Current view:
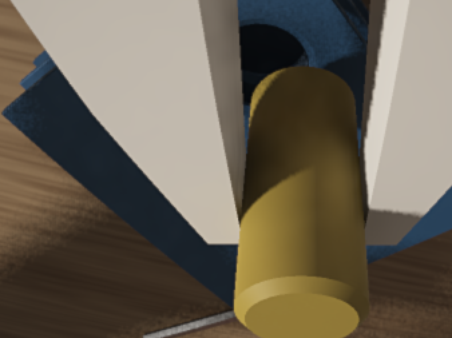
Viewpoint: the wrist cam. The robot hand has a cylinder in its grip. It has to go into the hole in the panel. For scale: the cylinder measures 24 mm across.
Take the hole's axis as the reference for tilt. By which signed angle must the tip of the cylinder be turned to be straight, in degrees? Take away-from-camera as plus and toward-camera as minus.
+7°

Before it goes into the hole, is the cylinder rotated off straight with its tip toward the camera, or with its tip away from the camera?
It's rotated with its tip toward the camera.

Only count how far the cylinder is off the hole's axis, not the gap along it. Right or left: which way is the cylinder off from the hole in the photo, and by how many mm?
Right, 10.7 mm

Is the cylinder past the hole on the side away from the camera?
Yes

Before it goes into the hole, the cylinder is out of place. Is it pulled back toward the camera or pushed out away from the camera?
Pushed out

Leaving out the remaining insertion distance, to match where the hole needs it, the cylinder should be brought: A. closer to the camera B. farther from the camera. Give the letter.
A
